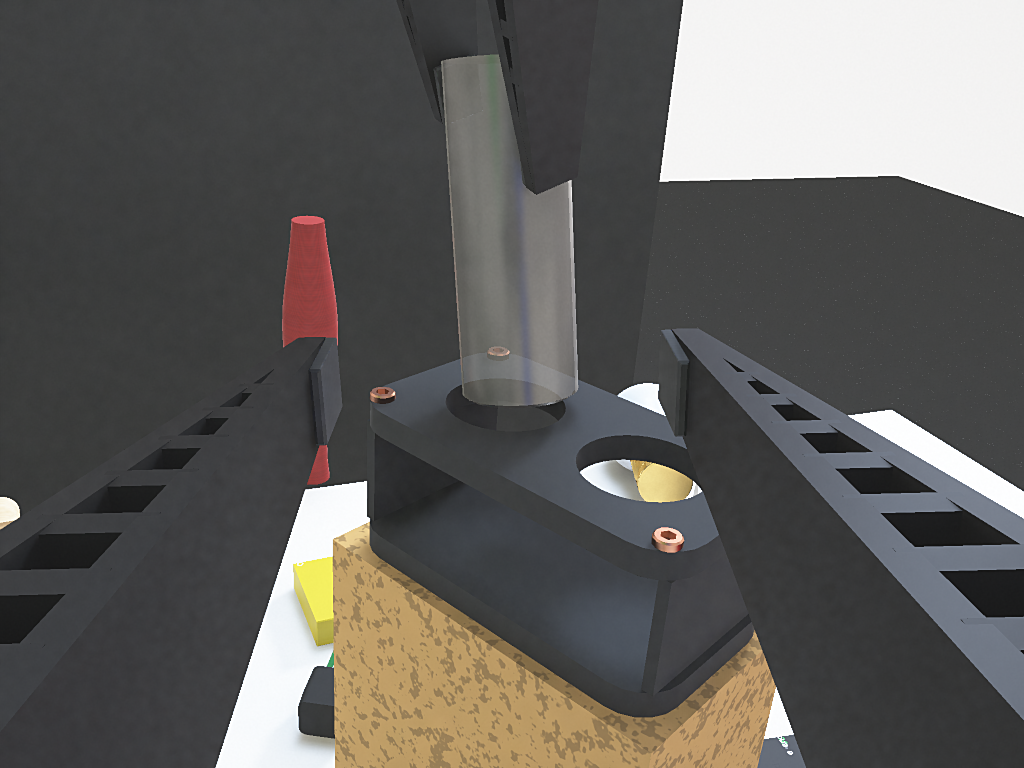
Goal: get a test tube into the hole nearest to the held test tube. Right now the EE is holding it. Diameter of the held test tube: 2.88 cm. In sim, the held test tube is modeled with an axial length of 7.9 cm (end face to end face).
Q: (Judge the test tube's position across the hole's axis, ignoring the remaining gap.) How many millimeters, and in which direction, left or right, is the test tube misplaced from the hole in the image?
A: 3.5 mm, right

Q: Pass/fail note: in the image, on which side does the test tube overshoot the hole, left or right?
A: Right

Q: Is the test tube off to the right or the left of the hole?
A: It's off to the right.

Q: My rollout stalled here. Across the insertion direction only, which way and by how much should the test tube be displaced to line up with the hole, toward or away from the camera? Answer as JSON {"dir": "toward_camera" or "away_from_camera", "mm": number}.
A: {"dir": "away_from_camera", "mm": 2.0}

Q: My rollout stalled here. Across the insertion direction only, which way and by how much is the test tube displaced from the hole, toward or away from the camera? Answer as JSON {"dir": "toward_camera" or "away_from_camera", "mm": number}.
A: {"dir": "toward_camera", "mm": 2.0}

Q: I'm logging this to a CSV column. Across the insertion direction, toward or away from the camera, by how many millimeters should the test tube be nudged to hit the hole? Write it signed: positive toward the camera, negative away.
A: -2.0

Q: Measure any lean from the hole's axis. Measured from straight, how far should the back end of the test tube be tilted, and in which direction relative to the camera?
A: 10°, toward the camera

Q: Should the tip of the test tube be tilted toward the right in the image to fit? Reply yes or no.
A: no
